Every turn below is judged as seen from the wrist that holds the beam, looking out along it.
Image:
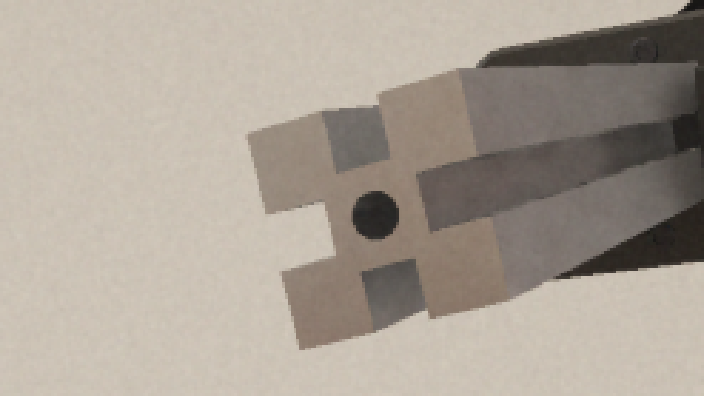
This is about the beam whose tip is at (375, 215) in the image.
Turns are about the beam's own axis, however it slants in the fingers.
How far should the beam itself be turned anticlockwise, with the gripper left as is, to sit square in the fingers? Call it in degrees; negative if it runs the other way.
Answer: 6

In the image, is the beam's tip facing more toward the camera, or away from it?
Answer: Toward
